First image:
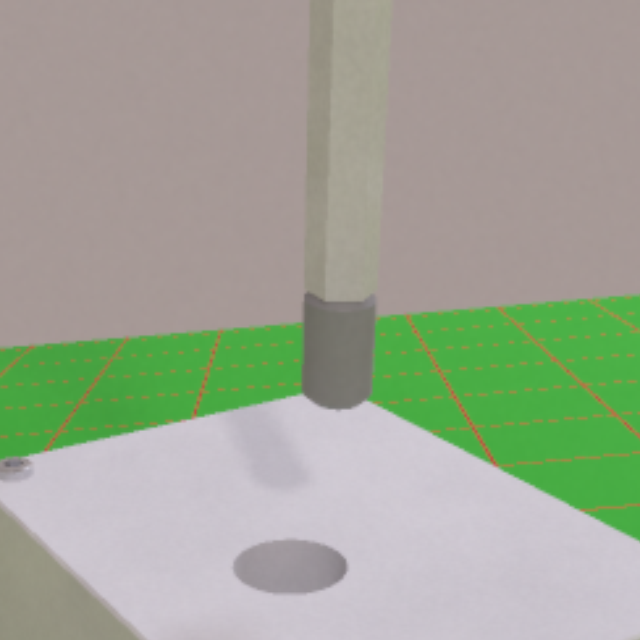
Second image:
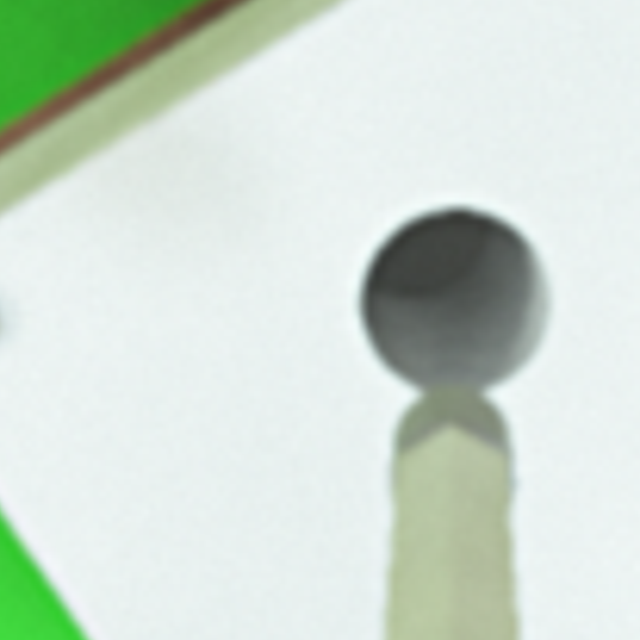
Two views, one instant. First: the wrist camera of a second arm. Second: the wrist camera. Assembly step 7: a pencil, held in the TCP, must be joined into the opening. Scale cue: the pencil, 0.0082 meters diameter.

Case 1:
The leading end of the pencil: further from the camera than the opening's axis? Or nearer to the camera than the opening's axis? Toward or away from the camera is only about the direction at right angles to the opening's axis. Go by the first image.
nearer
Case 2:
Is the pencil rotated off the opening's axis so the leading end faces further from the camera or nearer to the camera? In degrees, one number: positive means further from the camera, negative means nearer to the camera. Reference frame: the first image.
5
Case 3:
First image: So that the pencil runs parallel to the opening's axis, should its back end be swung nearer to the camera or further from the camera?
further
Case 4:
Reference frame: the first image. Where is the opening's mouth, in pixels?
(290, 565)
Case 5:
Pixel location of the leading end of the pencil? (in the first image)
(336, 398)
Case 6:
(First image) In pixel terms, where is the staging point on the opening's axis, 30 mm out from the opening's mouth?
(290, 339)
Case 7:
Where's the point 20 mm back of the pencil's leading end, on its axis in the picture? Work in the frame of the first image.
(342, 232)
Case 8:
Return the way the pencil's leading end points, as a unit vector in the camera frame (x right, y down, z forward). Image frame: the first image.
[-0.06, 0.85, 0.52]
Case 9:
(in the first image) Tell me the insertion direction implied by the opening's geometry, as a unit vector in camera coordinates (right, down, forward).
[-0.04, 0.90, 0.44]
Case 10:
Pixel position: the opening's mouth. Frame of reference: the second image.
(455, 302)
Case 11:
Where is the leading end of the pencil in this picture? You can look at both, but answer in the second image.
(452, 441)
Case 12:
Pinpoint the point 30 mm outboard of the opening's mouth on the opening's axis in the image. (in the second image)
(496, 381)
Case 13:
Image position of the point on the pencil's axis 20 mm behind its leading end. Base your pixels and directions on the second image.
(452, 515)
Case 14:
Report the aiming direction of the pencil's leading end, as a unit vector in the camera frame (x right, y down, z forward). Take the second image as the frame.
[0.00, -0.21, 0.98]
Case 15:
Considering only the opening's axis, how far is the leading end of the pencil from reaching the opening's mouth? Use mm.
23.6 mm
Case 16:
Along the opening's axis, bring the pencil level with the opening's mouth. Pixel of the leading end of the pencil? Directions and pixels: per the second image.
(425, 373)
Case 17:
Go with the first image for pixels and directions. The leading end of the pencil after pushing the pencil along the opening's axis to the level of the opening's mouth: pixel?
(333, 573)
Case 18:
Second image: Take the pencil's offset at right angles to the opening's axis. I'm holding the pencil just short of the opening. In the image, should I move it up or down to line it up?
up
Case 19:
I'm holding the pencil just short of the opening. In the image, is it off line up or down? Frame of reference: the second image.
down
